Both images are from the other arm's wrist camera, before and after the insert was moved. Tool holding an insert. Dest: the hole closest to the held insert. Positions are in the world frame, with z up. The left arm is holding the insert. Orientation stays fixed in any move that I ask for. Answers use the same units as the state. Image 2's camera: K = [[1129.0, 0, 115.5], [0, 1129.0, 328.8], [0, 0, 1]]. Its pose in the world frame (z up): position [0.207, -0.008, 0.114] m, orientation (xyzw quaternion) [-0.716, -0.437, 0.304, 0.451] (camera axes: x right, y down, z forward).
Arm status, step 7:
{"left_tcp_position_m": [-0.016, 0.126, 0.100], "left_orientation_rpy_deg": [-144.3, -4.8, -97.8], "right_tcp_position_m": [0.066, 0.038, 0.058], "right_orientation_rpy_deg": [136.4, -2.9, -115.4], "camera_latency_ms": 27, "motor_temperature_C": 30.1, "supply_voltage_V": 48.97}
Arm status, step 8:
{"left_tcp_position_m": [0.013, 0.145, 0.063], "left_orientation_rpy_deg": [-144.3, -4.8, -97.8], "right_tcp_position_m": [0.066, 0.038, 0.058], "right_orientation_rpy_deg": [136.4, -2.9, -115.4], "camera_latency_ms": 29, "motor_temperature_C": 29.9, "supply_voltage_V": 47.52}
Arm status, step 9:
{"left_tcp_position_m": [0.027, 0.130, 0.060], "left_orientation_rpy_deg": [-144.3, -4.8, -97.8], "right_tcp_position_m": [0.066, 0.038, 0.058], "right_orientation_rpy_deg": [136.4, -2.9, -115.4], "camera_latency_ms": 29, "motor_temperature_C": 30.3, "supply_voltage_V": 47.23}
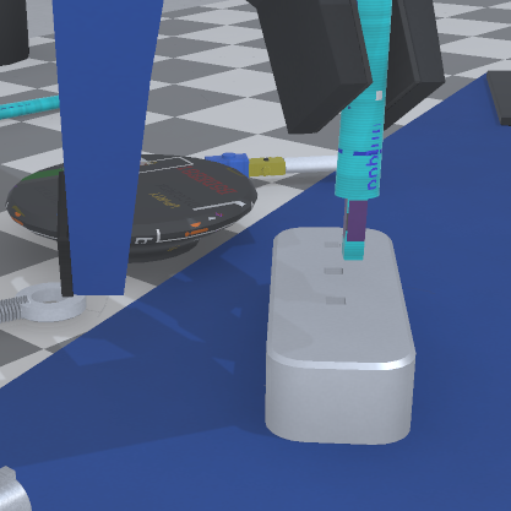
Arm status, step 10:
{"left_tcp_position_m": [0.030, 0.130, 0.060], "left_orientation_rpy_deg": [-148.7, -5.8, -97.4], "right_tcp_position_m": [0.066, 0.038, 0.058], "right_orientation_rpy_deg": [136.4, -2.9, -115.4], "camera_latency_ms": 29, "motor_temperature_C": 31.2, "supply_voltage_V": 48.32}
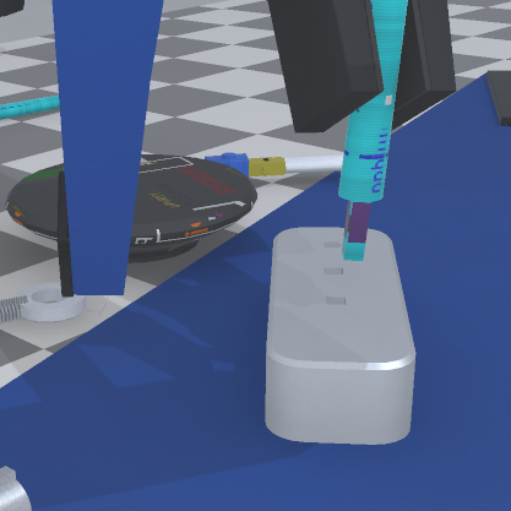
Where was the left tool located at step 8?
[0.013, 0.145, 0.063]
